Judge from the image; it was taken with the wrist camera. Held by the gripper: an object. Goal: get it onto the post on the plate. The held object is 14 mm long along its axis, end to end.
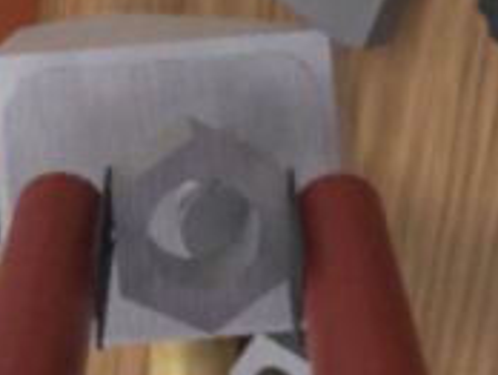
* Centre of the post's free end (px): (224, 230)
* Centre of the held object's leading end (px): (193, 206)
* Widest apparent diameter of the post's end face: 88 px
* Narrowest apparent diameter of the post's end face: 86 px
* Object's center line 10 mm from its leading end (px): (200, 227)
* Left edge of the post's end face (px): (180, 232)
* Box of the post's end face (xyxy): [180, 187, 268, 273]
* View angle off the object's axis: 18.8 deg
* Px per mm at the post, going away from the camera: 6.0
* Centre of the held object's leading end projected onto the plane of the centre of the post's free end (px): (193, 195)
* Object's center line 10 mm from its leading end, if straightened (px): (192, 228)

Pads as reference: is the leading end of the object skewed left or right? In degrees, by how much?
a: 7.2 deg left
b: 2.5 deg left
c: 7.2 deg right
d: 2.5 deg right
a

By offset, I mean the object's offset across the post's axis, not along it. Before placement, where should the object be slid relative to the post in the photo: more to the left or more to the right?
It should be slid more to the right.

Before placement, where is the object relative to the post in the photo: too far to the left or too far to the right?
It's too far to the left.

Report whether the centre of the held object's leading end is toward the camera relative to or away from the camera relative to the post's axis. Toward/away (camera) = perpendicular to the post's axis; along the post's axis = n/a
Toward

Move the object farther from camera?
Yes

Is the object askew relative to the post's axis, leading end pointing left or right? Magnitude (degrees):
6.9 deg left

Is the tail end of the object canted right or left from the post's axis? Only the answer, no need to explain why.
Right
